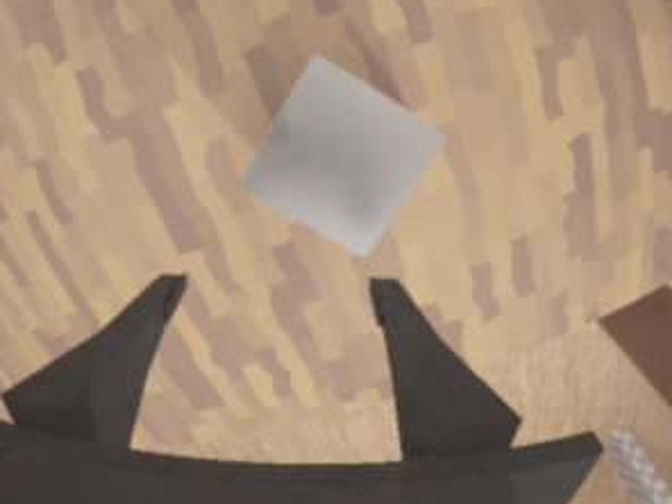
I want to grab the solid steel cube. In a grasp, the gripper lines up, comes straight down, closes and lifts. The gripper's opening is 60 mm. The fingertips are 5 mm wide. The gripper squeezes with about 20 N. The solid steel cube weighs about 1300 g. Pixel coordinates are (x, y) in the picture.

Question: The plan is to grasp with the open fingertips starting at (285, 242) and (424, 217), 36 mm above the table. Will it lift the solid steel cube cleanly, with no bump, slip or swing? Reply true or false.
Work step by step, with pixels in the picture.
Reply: Way in: clear.
The fingers overlap it by 19 mm from their tips.
They meet a corner or a slope.
That's too steep for friction to hold.
Answer: false
